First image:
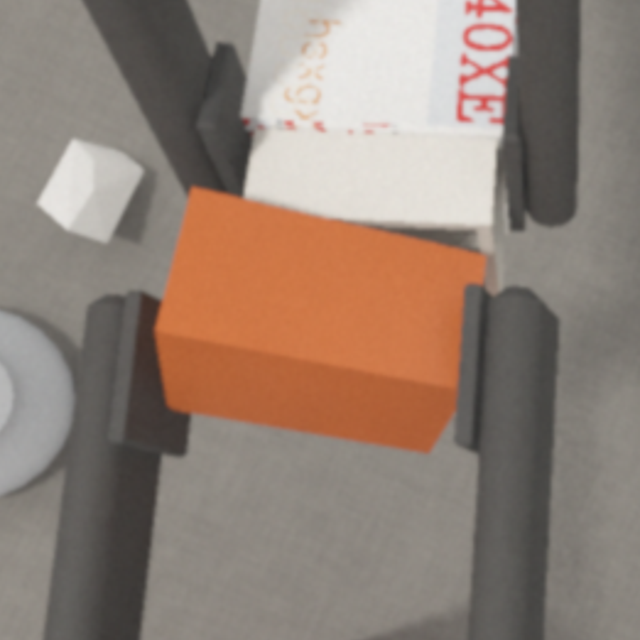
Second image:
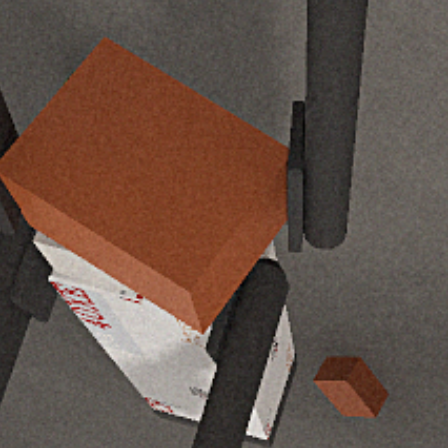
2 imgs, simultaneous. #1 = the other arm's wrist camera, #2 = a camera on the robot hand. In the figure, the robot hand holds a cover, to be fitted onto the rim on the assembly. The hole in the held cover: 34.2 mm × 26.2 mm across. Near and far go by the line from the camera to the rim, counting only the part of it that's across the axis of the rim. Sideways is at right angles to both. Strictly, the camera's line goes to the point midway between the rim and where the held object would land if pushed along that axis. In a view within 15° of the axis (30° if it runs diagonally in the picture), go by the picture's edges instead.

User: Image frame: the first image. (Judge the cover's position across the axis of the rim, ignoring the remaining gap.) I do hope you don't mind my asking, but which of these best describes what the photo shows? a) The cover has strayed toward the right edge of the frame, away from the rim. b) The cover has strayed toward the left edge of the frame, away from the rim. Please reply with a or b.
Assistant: b
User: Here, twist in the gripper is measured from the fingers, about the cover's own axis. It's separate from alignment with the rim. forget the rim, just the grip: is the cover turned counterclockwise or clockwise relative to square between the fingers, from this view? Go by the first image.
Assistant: clockwise
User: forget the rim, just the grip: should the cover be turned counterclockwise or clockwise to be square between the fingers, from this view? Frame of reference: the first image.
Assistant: counterclockwise
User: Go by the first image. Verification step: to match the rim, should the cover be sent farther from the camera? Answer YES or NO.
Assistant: YES
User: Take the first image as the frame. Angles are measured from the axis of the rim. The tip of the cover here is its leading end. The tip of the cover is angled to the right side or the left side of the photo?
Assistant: It is angled to the right side.
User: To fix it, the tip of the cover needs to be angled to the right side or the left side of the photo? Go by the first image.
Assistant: It needs to be angled to the left side.
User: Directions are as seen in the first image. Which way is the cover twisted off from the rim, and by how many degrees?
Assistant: Clockwise, 17°
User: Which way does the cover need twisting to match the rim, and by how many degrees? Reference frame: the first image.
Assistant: Counterclockwise, 17°
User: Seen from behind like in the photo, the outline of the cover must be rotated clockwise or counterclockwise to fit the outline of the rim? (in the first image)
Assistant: counterclockwise
